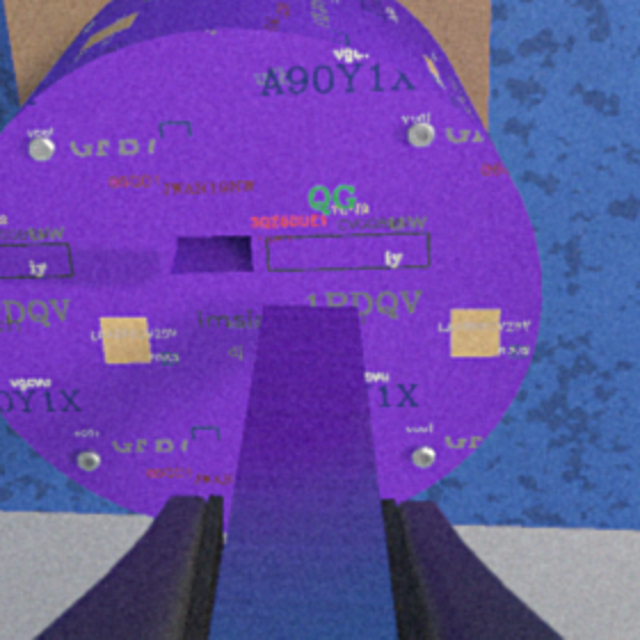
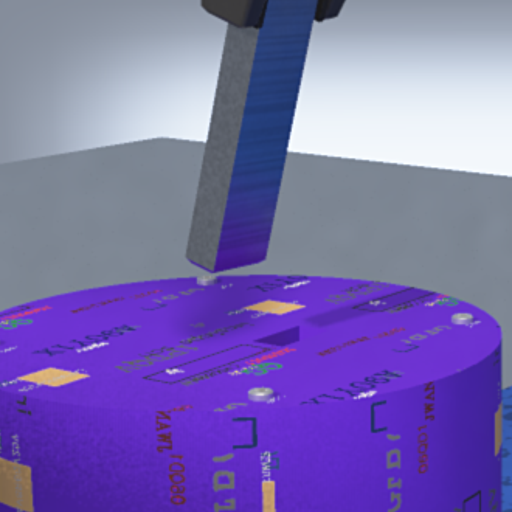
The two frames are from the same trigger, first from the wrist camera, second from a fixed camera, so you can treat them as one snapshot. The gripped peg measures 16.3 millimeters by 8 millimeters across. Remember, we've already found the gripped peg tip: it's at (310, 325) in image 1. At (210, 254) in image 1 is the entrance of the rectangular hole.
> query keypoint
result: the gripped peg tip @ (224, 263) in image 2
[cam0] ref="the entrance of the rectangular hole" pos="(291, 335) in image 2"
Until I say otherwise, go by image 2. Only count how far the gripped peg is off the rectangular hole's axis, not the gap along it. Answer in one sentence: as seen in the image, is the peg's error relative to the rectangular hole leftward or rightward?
Its error is leftward.
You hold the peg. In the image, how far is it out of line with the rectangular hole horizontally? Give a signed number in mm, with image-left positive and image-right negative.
+13.6 mm
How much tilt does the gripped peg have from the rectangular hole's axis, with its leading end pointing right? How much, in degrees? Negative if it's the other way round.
-12
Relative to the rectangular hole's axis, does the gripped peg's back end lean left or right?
Right
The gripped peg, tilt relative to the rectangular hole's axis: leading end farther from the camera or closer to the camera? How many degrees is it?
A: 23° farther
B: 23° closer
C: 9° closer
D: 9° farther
D
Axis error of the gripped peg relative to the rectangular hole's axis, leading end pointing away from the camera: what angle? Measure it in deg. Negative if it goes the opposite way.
9
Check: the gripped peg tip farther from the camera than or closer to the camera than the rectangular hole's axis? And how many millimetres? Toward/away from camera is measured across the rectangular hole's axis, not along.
Closer, 14.0 mm
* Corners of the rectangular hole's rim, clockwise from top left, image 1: (166, 237), (250, 234), (253, 271), (170, 274)
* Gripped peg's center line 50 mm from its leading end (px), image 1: (306, 520)
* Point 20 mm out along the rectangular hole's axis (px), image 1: (199, 322)
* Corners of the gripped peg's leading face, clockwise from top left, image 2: (191, 263), (237, 253), (257, 263), (212, 273)
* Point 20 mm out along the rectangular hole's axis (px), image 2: (288, 246)
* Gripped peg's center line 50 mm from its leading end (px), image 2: (269, 31)
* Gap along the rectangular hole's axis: 19.6 mm
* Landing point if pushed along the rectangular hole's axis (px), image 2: (228, 354)
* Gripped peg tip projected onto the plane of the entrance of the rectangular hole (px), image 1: (308, 258)
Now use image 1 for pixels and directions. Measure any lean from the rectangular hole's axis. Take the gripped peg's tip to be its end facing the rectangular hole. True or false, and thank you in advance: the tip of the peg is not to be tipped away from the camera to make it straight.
True
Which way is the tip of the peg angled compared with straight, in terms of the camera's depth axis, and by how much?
Away from the camera, 14°
